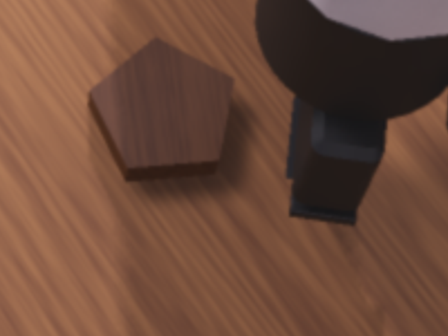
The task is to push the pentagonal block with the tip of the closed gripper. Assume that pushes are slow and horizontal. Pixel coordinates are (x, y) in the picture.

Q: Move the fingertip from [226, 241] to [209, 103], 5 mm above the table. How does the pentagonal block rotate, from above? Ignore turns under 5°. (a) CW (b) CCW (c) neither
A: b
